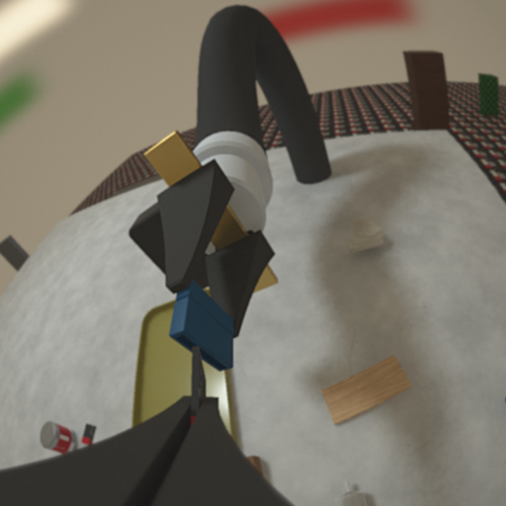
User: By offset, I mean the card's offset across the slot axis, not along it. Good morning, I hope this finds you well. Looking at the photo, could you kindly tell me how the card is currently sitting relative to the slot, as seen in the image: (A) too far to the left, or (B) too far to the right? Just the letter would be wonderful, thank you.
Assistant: A
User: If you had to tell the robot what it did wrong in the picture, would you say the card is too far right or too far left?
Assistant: I'd say it's too far left.
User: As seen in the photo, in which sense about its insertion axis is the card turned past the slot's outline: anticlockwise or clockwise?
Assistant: clockwise
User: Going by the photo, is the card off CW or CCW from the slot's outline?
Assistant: It's off 32° CW.
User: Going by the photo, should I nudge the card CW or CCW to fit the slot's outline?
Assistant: Nudge it 32° CCW.
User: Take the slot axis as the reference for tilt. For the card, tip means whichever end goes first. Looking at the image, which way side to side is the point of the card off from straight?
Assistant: Left
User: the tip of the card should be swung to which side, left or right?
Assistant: right
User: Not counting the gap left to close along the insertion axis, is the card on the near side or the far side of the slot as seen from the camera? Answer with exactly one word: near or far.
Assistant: far
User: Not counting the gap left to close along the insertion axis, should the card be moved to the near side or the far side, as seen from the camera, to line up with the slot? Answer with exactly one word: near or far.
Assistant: near
